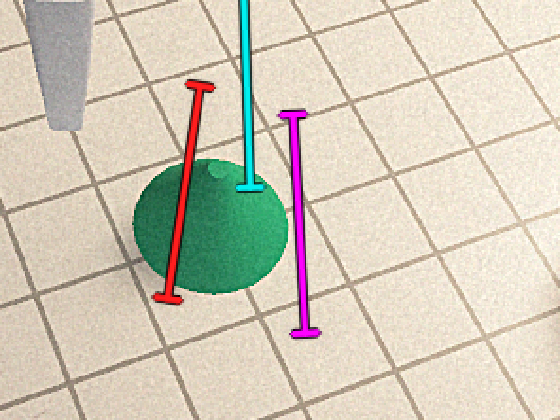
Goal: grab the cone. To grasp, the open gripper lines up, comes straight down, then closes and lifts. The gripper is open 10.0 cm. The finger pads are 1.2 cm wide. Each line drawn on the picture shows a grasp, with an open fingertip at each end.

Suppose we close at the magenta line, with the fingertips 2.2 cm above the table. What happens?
The fingers miss it, and close on air.
